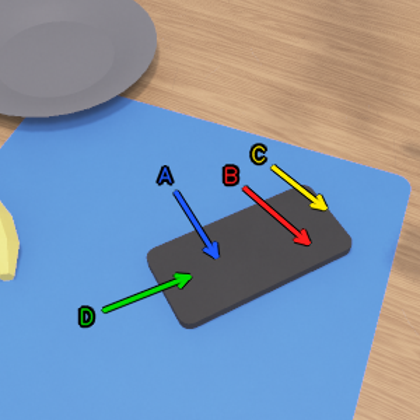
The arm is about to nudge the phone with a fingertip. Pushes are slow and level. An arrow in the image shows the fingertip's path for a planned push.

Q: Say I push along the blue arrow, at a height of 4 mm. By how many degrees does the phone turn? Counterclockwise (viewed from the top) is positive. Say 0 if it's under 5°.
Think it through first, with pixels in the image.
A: The push goes from [176, 192] to [216, 256].
In the image, it goes mostly down.
The center of mass is at [250, 251].
The push's line passes left of the center of mass.
Pushing down, left of the center of mass, turns it counterclockwise.
Answer: 22
